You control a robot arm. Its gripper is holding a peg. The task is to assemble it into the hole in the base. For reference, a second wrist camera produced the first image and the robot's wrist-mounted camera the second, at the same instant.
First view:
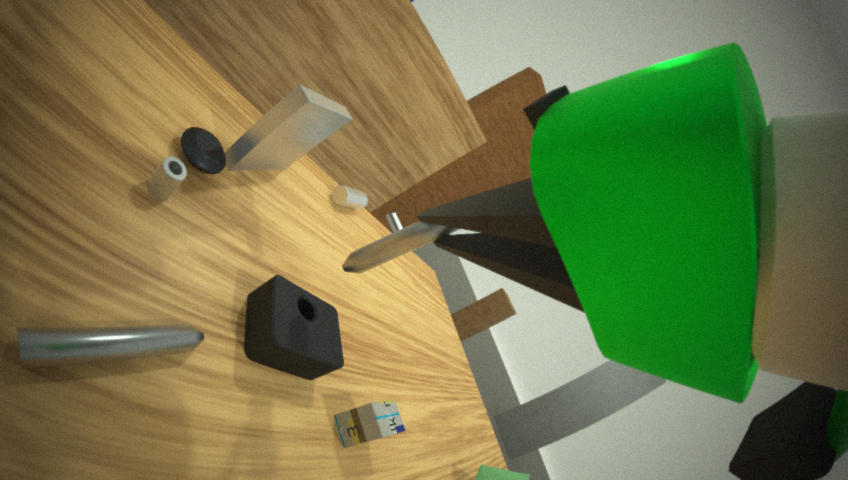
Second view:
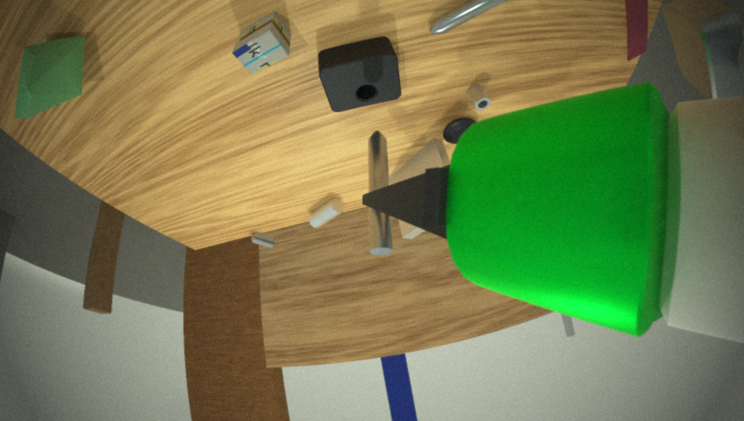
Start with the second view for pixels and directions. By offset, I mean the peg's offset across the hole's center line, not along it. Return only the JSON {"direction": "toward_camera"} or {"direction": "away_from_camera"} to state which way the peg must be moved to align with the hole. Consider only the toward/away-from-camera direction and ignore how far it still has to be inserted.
{"direction": "toward_camera"}

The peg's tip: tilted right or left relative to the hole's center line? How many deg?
8° right

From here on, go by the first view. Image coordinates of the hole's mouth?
[307, 308]

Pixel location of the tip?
[344, 268]

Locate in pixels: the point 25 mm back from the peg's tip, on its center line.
[379, 252]

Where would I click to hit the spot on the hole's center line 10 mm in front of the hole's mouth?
[319, 302]

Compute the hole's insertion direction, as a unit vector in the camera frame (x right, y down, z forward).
[-0.85, 0.49, 0.21]

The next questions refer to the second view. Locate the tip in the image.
[377, 132]

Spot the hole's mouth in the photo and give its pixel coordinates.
[366, 93]

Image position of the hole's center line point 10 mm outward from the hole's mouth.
[368, 101]

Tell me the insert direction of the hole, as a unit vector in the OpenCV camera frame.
[-0.16, -0.88, 0.45]

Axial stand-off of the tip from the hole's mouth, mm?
33.3 mm

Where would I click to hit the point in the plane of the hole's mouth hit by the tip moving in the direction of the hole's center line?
[370, 104]

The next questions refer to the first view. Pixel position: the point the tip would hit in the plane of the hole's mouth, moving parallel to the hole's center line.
[306, 291]
